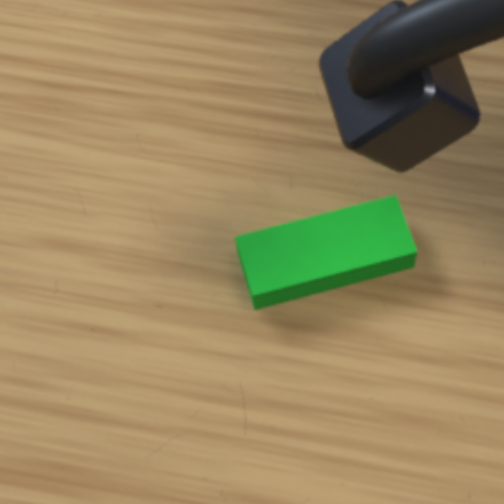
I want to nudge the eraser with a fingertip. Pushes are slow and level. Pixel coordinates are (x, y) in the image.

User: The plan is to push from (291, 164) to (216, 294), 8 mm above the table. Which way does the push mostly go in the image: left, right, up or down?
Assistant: down

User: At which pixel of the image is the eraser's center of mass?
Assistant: (325, 252)

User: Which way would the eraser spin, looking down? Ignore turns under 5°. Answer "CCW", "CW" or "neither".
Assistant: CCW
